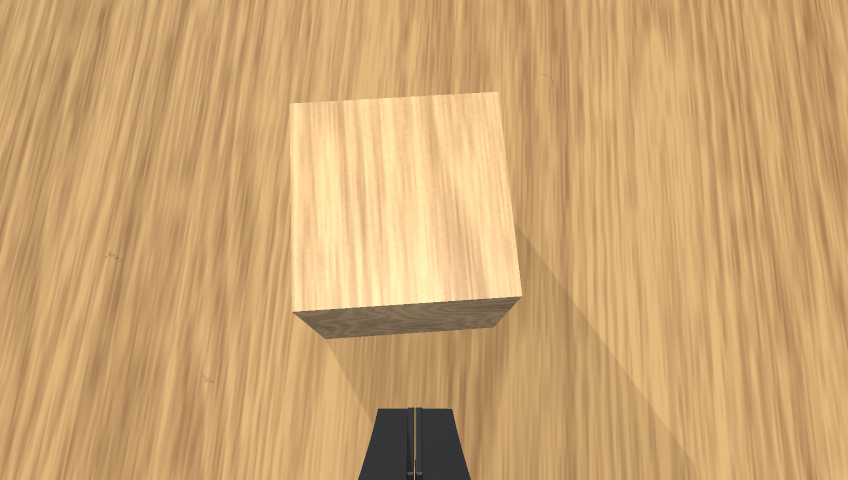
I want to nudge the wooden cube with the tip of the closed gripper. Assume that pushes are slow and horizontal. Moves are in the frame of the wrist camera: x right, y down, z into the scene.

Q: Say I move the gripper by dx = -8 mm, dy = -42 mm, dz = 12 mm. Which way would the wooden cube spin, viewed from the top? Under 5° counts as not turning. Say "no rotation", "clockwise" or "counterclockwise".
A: clockwise
